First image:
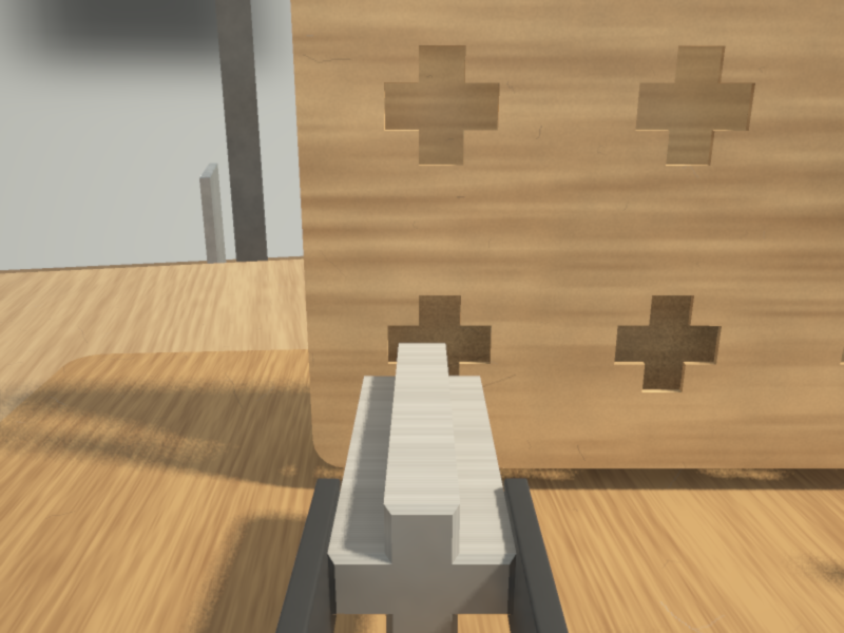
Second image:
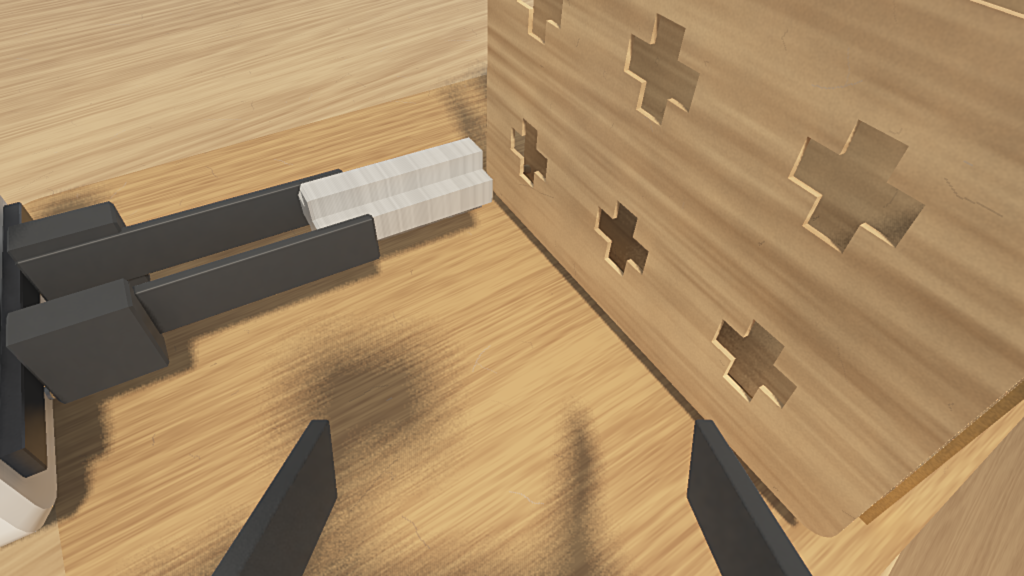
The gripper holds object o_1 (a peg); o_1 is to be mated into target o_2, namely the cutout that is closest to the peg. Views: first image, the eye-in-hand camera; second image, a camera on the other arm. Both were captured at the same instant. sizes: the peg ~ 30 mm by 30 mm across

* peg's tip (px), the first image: (422,395)
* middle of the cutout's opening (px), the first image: (439,344)
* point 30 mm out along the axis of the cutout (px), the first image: (442,385)
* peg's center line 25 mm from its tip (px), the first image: (422,440)
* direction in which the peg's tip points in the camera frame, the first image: [0.00, -0.30, 0.95]
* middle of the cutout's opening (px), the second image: (528,154)
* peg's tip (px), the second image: (477,172)
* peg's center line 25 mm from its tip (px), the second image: (427,188)
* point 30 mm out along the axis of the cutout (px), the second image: (469,171)
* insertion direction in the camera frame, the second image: [0.86, -0.35, 0.38]
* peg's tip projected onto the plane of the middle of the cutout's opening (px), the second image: (521,159)
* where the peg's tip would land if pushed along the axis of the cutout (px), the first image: (422,362)
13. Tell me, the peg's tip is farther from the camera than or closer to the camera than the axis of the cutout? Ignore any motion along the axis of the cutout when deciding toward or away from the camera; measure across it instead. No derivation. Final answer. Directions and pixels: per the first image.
farther
